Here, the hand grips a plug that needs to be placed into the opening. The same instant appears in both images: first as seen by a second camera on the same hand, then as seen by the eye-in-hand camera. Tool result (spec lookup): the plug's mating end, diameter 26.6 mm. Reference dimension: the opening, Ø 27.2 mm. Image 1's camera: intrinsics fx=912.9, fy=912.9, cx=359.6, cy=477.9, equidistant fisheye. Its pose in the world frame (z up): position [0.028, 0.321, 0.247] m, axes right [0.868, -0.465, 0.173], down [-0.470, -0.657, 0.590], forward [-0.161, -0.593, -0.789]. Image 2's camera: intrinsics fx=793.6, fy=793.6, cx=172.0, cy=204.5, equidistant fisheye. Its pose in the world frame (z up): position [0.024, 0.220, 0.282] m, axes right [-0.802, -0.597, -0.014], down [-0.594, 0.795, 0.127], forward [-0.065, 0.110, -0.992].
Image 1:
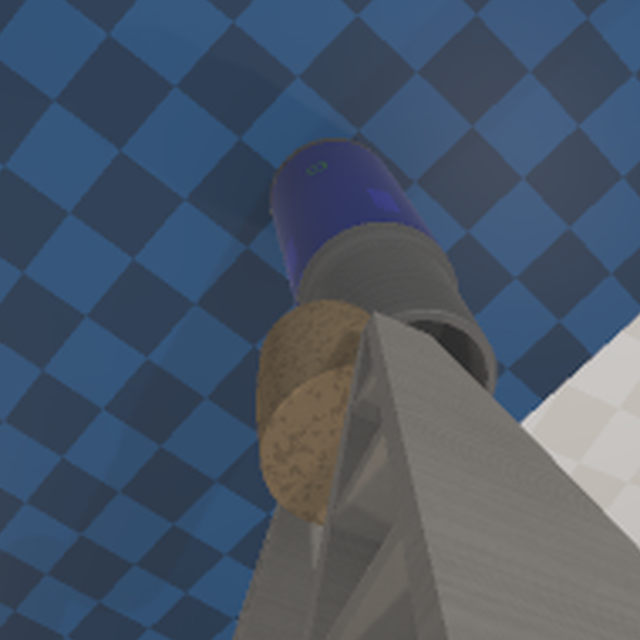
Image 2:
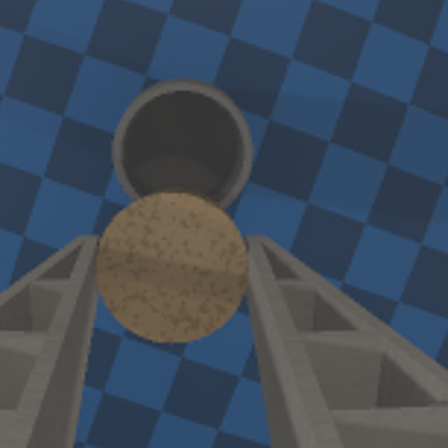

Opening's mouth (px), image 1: (416, 386)
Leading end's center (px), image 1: (323, 359)
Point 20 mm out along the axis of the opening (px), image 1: (443, 448)
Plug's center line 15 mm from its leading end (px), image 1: (339, 401)
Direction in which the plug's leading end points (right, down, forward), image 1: [-0.20, -0.56, 0.81]
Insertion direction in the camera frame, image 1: [-0.17, -0.59, 0.79]
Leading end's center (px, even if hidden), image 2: (179, 242)
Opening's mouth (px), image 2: (182, 152)
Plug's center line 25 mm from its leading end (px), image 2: (173, 264)
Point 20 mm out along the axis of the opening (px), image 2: (182, 158)
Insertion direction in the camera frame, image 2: [0.01, -0.13, 0.99]
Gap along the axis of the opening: 3 mm
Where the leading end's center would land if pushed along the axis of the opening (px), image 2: (179, 240)
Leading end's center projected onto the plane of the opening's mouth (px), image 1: (321, 351)

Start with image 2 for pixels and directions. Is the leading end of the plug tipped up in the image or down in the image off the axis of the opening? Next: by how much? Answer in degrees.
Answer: 0°

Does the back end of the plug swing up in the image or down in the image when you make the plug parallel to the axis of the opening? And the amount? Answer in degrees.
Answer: 0°

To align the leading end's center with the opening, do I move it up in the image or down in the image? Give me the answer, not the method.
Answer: Up

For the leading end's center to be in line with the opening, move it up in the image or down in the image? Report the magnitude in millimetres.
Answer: Up, 20 mm
